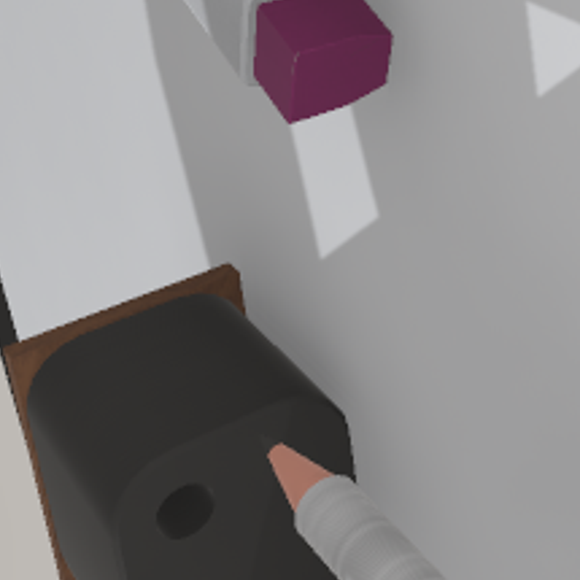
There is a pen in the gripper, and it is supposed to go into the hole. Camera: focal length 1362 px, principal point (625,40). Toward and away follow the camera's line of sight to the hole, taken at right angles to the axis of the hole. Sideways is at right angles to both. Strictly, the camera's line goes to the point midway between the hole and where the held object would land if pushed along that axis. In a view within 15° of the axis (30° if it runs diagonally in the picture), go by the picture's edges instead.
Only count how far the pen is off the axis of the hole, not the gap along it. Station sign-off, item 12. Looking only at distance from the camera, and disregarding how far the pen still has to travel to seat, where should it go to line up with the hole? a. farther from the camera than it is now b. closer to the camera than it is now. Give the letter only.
a
